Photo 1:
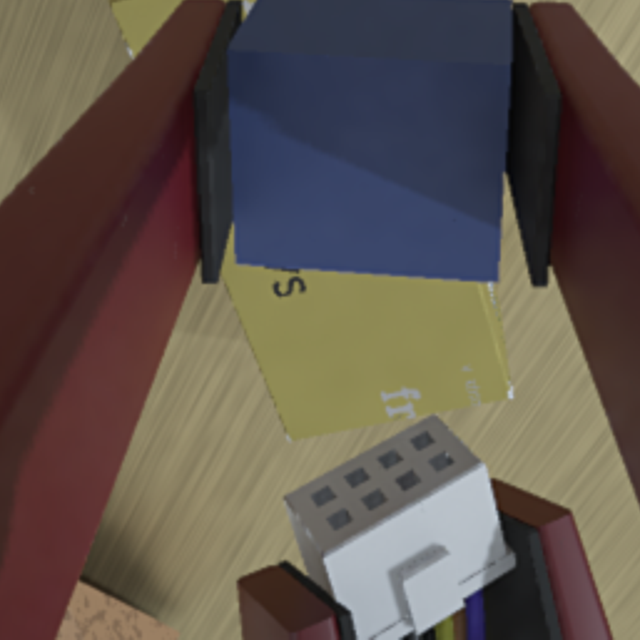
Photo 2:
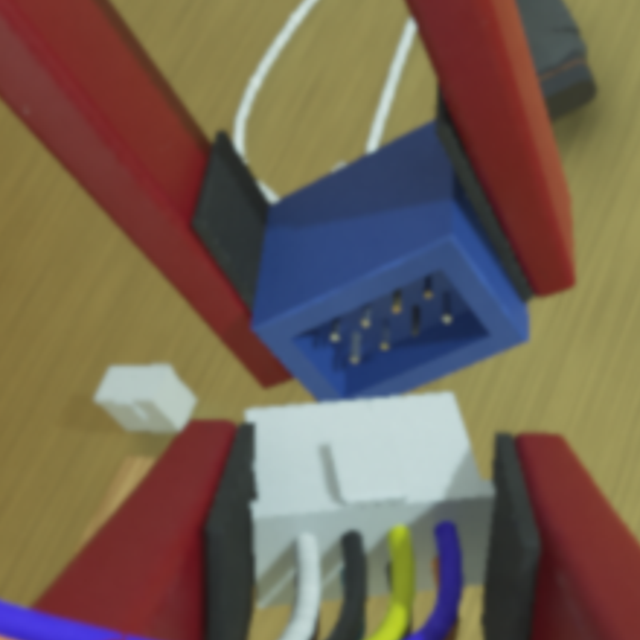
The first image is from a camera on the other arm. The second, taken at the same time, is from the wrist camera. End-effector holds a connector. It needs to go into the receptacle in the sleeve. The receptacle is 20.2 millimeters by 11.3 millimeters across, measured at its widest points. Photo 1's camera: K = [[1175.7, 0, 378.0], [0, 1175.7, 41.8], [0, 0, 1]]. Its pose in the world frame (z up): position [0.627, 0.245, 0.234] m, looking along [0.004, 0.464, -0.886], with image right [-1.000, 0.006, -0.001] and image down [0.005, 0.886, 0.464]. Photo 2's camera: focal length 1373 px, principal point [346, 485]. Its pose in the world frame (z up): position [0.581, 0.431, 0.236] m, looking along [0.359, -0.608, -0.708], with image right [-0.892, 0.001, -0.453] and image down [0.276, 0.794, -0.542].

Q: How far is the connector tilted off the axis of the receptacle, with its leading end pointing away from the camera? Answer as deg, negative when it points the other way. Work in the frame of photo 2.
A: 6
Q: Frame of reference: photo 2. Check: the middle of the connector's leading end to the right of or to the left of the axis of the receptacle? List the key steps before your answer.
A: Leading end at [348, 442], receptacle at [389, 337]
Gap along the axis ≈ 25.5 mm
Pushed straight in, it lands at [360, 275]
Its miss has a component of 32.7 px to the left
Scale that way ≈ 8.9 px/mm
Offset = 32.7 / 8.9 = 3.7 mm
So: left
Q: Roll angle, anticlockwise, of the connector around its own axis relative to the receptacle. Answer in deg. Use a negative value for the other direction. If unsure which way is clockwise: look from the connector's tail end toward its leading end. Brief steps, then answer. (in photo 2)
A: Across its leading end, its midline runs from [247, 451] to [448, 434]
Matched to the receptacle, that would run from [266, 492] to [434, 391]
So it's rolled about 34° clockwise
So: -34
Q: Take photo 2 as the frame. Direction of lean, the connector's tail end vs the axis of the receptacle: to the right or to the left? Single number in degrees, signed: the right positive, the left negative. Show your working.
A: Leading end at [348, 442]
10 mm back along its center line: [364, 512]
If it were straight, that would be at [343, 521]
The difference has a component of 21.3 px to the right
At about 10.8 px/mm, that's 21.3 / 10.8 = 2.0 mm
Its tail end leans asin(2.0 / 10) = 12° that way, so its leading end points to the left
So: 12
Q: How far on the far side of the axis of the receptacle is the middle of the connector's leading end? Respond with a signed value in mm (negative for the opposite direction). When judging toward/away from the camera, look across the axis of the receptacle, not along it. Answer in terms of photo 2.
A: -8.8
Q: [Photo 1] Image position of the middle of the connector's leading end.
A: [382, 478]
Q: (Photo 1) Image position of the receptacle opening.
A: [375, 229]
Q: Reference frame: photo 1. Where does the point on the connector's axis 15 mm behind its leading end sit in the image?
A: [410, 580]
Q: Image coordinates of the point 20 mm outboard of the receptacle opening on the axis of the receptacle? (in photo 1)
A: [374, 381]
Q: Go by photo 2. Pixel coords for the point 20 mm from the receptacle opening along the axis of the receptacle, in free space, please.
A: [383, 465]
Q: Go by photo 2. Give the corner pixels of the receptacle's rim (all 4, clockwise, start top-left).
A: [289, 338], [441, 268], [491, 335], [343, 399]
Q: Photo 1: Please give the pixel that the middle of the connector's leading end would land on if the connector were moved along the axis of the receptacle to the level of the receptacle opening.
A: [385, 280]
